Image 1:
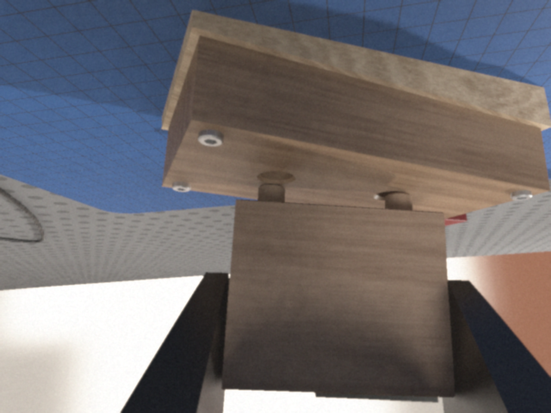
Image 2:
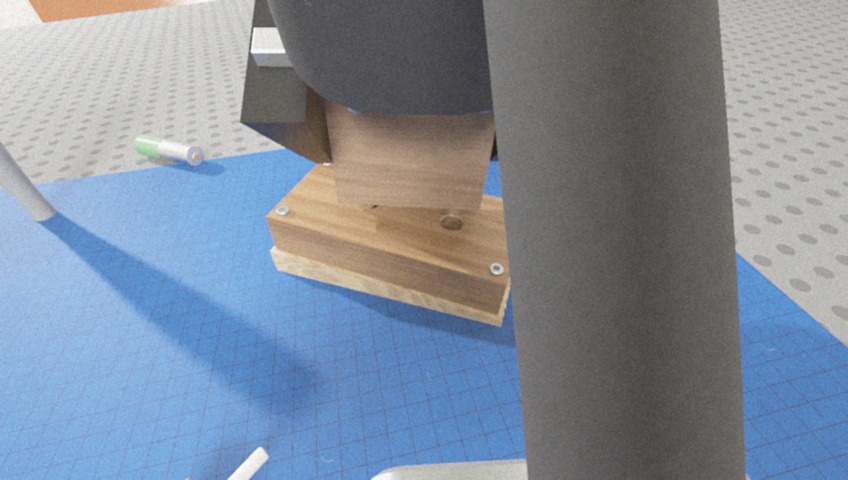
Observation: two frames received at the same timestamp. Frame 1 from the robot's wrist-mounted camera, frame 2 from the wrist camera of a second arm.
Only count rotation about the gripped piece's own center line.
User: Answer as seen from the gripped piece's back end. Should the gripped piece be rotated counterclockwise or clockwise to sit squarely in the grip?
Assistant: Counterclockwise

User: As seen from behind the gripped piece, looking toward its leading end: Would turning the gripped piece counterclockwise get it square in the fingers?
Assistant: Yes

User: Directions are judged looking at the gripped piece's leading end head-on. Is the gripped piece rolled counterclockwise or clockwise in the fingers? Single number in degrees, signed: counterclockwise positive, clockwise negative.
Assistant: 6

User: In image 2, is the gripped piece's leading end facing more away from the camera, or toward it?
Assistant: Away
